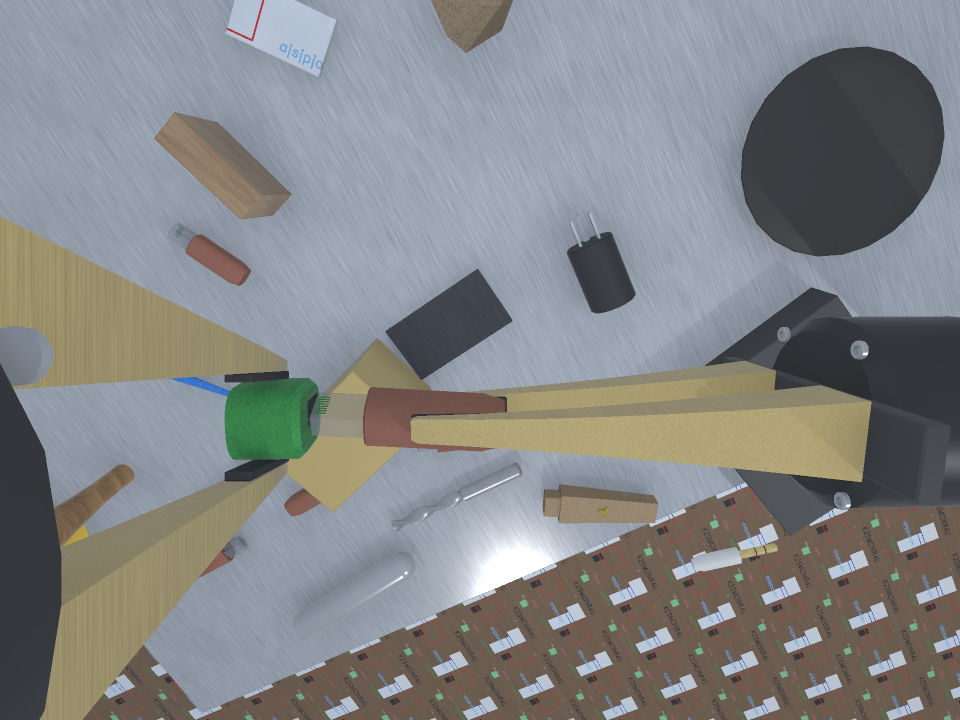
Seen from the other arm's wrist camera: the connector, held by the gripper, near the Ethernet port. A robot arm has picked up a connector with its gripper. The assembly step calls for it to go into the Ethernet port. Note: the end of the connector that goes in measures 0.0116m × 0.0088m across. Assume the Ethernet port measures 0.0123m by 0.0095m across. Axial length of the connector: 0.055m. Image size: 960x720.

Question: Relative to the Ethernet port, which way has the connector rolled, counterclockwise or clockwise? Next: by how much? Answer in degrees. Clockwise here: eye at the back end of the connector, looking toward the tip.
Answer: counterclockwise, 26 degrees
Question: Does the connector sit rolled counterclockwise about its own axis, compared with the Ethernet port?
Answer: yes
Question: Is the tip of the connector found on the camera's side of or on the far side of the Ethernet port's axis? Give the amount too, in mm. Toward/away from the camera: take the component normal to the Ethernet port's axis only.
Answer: camera's side, 4.5 mm
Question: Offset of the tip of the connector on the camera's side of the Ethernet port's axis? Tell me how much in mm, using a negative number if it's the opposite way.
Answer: +4.5
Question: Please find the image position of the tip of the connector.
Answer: (315, 413)
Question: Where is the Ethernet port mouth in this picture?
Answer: (313, 408)
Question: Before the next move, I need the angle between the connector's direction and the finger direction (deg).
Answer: 4 degrees
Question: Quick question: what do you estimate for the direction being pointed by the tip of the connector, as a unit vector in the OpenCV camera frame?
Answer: [-1.00, -0.06, -0.05]
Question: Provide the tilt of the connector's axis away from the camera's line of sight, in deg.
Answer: 77 degrees
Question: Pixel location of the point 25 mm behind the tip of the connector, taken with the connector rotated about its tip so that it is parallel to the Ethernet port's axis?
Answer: (402, 411)
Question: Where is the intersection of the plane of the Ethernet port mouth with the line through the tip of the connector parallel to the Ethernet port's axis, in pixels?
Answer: (309, 413)
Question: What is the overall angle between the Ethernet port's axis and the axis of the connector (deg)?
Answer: 4 degrees
